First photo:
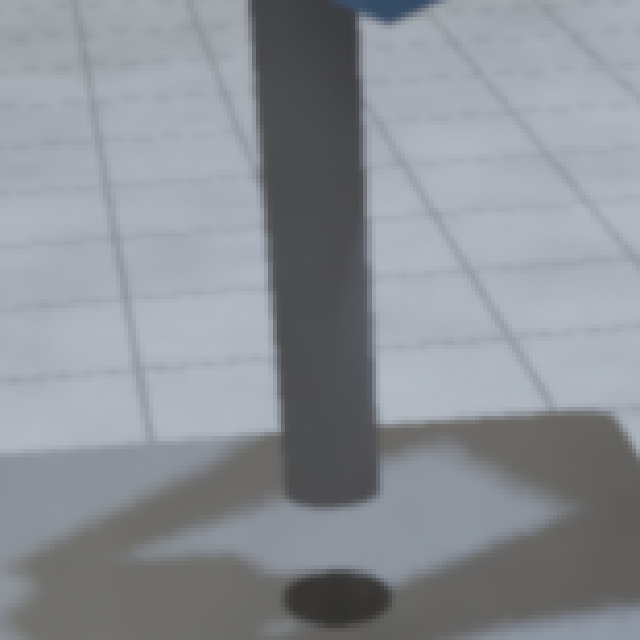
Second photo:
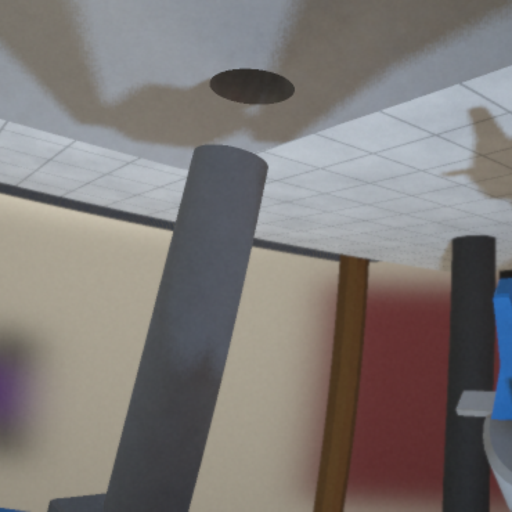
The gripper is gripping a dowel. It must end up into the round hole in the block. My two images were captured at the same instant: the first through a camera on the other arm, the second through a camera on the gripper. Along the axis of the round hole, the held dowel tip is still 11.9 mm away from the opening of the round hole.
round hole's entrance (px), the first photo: (337, 597)
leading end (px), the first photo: (332, 491)
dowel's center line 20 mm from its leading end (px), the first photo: (321, 306)
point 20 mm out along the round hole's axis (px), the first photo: (333, 433)
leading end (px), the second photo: (230, 160)
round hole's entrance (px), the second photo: (251, 87)
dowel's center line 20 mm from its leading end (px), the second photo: (197, 301)
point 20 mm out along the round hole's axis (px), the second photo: (240, 220)
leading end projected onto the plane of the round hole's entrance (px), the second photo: (238, 82)
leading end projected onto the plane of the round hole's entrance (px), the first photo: (335, 586)
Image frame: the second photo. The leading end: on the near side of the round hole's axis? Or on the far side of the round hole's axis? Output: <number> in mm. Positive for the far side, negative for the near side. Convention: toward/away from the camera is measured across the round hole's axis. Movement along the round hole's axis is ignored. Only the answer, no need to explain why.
-1
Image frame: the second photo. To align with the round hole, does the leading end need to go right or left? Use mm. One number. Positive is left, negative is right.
-2
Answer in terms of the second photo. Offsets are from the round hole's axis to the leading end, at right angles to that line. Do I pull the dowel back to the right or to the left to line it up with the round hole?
right
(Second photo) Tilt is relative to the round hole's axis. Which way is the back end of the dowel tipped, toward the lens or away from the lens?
Toward the lens
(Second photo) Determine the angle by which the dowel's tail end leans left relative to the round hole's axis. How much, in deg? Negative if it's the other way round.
6.8
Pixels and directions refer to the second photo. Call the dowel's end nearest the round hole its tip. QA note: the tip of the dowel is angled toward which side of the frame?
Right
